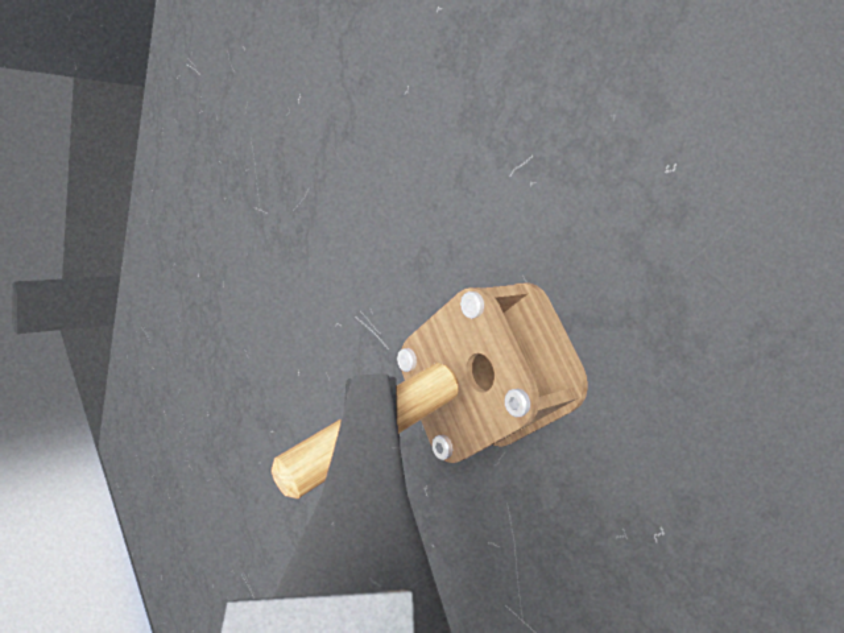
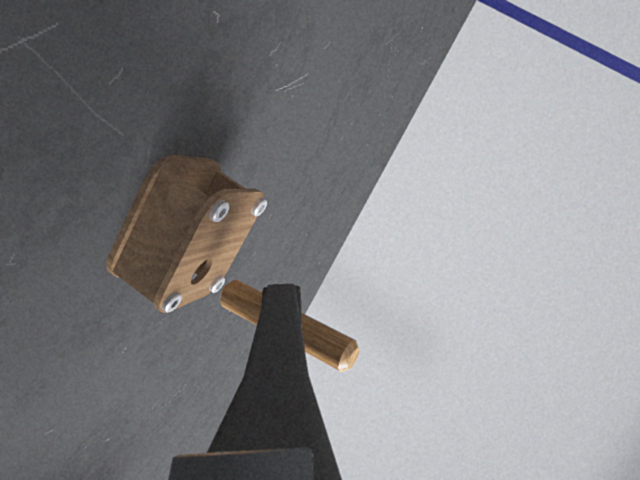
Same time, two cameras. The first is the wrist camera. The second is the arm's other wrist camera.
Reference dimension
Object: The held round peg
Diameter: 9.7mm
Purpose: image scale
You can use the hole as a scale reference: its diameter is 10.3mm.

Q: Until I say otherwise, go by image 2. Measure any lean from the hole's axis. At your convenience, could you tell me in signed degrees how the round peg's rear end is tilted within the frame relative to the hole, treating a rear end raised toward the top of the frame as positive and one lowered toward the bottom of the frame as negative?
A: +7°
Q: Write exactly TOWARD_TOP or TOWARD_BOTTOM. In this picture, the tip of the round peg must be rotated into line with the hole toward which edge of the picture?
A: TOWARD_TOP
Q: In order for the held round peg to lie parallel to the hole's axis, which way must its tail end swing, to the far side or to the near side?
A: far side
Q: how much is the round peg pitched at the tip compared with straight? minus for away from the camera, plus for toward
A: -19°
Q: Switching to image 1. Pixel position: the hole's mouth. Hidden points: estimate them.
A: (479, 372)
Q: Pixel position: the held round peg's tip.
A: (449, 377)
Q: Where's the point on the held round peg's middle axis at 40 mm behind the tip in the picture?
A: (310, 463)
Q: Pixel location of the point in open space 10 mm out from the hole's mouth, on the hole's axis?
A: (451, 379)
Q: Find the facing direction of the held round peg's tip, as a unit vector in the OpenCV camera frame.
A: [0.76, -0.41, 0.50]
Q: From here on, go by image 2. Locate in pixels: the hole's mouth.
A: (201, 271)
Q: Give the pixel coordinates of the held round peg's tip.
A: (227, 291)
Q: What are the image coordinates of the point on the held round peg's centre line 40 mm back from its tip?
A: (330, 346)
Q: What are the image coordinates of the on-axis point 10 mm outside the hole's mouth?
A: (225, 289)
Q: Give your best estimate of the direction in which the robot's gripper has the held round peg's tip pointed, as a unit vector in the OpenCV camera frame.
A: [-0.82, -0.34, 0.46]
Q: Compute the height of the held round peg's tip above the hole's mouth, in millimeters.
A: 10.8 mm
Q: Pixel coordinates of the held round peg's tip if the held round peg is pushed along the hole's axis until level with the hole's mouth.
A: (201, 272)
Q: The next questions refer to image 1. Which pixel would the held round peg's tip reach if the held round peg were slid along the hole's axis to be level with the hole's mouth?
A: (480, 370)
